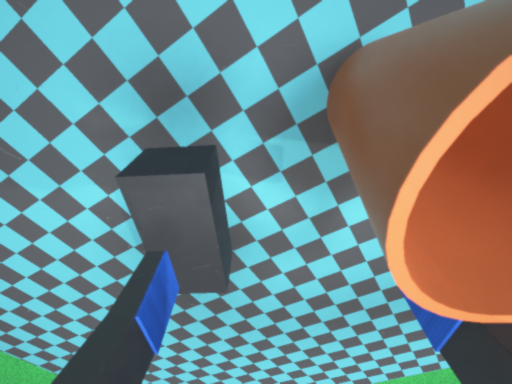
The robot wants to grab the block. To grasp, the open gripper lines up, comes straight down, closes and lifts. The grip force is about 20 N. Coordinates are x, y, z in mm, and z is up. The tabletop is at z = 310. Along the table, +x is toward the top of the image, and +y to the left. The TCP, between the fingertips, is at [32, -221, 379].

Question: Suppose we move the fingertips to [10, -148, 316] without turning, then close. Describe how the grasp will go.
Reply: It's held firmly, and lifts cleanly.

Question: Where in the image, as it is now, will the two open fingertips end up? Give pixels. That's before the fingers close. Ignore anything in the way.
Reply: [103, 218] and [240, 215]
